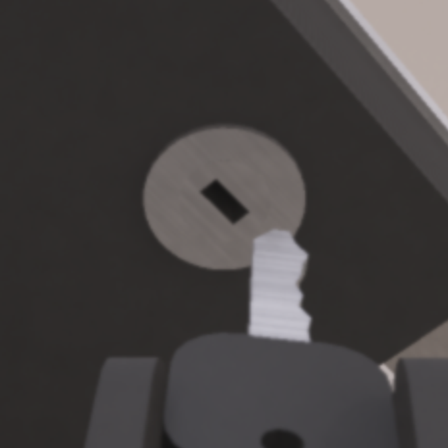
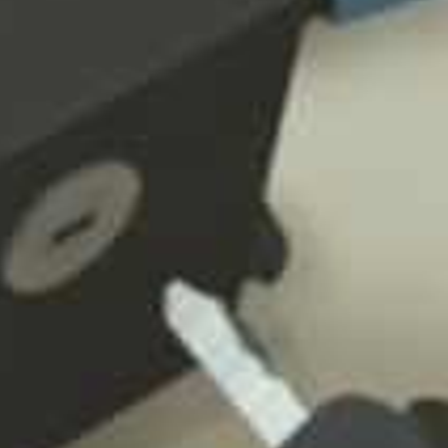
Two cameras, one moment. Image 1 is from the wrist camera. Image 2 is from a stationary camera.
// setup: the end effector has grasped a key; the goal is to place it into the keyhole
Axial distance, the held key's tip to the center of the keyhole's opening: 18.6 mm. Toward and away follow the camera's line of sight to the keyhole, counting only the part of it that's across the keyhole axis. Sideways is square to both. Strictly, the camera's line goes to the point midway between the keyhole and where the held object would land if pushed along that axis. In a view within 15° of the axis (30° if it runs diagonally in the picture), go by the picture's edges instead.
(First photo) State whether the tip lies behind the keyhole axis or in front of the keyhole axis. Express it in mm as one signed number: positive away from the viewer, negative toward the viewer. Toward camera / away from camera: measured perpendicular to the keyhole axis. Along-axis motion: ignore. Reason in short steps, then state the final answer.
The first photo: tip at [279, 240], keyhole at [224, 201]
The second photo: tip at [176, 288], keyhole at [72, 229]
Let g be the gap along the axis, d the offset away from the first photo's camera, and s the offset to the right in the first photo
s ≈ 6.7 mm
In the first photo it looks 4.7 mm out along the axis: 0.49 g + 0.87 d - 0.04 s = 4.7
In the second photo it looks 13.9 mm out along the axis: 0.91 g + 0.39 d - 0.16 s = 13.9
Solving: g = 18.5 mm, d = -4.7 mm
Answer: -4.7
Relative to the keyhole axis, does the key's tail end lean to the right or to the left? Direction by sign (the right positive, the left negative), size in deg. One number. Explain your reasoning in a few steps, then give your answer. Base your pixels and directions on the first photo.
Tip at [279, 240]
30 mm back along its center line: [279, 382]
If it were straight, that would be at [294, 396]
The difference has a component of 14.5 px to the left
At about 10.11 px/mm, that's 14.5 / 10.11 = 1.4 mm
Its tail end leans asin(1.4 / 30) = 3° that way, so its tip points to the right
Answer: -3
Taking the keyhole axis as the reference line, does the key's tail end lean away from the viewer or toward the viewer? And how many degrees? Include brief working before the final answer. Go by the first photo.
Tip at [279, 240]
30 mm back along its center line: [279, 382]
If it were straight, that would be at [294, 396]
The difference has a component of 13.9 px toward the viewer
At about 7.85 px/mm, that's 13.9 / 7.85 = 1.8 mm
Its tail end leans asin(1.8 / 30) = 3° that way, so its tip points away from the viewer
Answer: 3° toward
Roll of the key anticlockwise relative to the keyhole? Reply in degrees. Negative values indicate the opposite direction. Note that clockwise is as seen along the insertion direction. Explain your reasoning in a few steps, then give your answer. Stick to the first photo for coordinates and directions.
Across its tip, its midline runs from [271, 239] to [287, 241]
Matched to the keyhole, that would run from [274, 234] to [285, 245]
So it's rolled about 42° anticlockwise
Answer: 42
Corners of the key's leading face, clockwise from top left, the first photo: [273, 229], [289, 231], [286, 250], [270, 248]
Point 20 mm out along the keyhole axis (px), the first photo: [226, 282]
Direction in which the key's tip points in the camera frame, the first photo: [0.00, -0.55, 0.83]
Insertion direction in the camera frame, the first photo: [-0.05, -0.60, 0.80]
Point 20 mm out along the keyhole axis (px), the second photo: [173, 335]
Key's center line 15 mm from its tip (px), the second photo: [249, 375]
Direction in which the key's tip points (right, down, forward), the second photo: [-0.47, -0.65, 0.59]
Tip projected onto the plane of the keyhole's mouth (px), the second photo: [81, 189]
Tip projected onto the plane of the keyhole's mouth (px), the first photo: [272, 167]
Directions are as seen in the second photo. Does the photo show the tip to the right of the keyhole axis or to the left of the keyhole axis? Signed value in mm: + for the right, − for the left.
4.4
